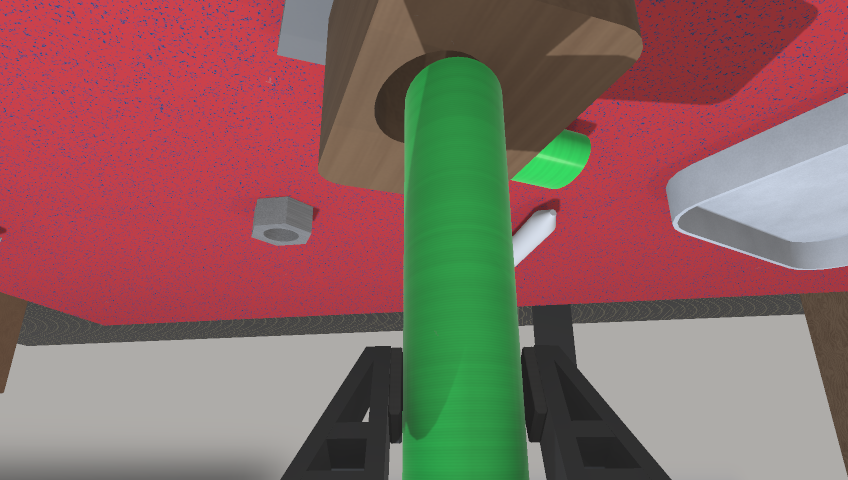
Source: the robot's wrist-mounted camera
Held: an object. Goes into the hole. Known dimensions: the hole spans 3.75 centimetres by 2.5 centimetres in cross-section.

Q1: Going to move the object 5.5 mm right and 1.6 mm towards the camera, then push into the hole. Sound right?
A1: Not yet. That move goes the wrong way. Roll the object 19 degrees clockwise, as seen from its back end. Shift the object 5.5 mm left and 1.6 mm towards the camera. Then push it straight in.

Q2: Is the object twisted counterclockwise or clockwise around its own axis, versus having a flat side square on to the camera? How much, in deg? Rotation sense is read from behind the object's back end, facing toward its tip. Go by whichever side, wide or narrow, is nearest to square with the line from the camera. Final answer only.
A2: clockwise, 4 degrees
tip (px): (453, 107)
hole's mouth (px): (429, 103)
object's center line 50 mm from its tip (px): (459, 313)
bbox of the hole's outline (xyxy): [374, 50, 489, 144]
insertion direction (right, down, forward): [-0.01, -0.93, 0.37]
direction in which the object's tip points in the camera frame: [-0.01, -0.93, 0.37]
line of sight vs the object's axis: 55 degrees
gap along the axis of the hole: 0.1 mm
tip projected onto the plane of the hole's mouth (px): (453, 106)
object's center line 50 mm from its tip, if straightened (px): (459, 313)
